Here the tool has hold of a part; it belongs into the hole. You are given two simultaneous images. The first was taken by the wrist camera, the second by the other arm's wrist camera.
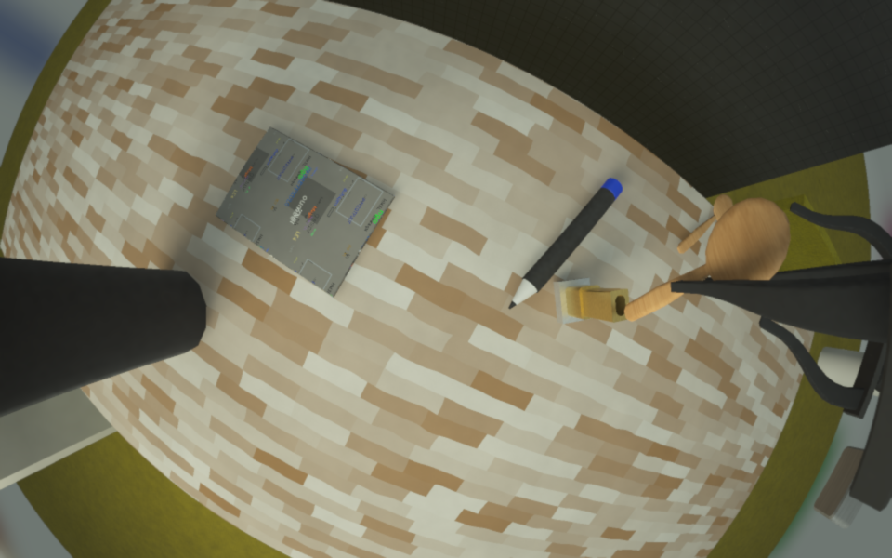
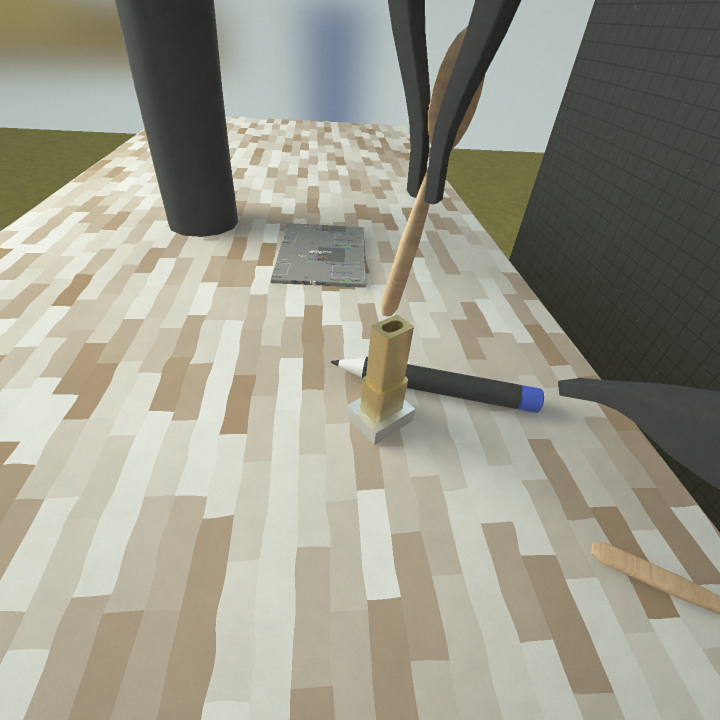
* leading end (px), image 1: (627, 314)
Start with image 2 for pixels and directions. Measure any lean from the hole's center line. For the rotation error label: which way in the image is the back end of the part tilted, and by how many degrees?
Right, 10°
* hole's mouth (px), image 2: (392, 326)
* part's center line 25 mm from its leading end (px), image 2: (403, 263)
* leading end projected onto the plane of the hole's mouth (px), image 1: (619, 312)
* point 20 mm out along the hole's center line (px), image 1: (641, 307)
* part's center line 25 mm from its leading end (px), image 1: (650, 302)
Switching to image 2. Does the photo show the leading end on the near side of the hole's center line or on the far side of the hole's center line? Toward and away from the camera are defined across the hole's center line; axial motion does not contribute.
near side
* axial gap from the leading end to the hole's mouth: 7.7 mm
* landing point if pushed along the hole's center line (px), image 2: (385, 328)
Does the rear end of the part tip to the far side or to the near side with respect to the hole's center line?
far side
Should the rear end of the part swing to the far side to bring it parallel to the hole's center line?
no
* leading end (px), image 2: (386, 314)
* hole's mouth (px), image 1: (620, 305)
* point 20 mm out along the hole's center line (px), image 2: (397, 290)
